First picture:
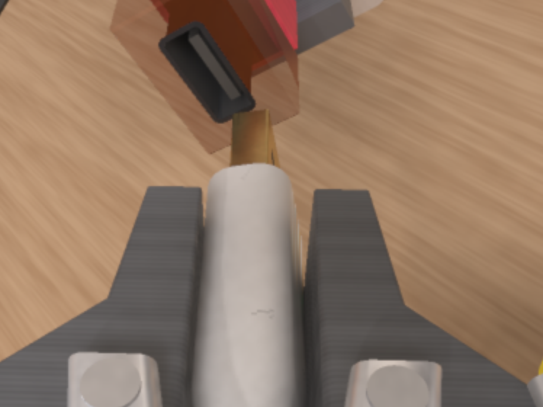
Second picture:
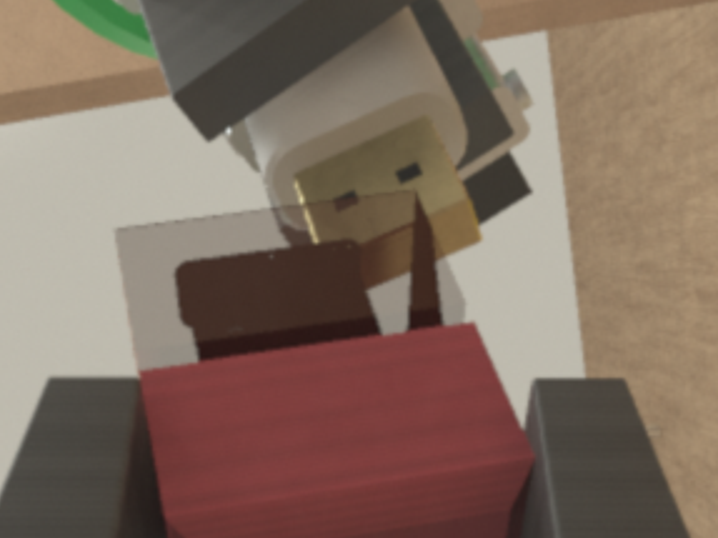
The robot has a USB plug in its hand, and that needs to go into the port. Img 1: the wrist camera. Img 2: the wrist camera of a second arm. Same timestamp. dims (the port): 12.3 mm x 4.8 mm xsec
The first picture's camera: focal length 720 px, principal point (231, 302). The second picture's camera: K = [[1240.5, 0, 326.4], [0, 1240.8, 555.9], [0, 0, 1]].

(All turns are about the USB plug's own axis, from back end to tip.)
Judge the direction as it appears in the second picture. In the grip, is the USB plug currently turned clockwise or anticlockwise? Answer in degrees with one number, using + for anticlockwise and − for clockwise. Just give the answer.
-11

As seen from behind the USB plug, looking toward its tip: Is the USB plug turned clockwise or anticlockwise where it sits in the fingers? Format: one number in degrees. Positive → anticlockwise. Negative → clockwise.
11

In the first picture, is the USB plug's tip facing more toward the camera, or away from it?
away

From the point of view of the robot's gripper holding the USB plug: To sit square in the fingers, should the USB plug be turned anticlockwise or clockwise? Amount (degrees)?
11 deg clockwise

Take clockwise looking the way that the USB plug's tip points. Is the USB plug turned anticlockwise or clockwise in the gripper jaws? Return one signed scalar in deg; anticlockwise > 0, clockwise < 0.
11
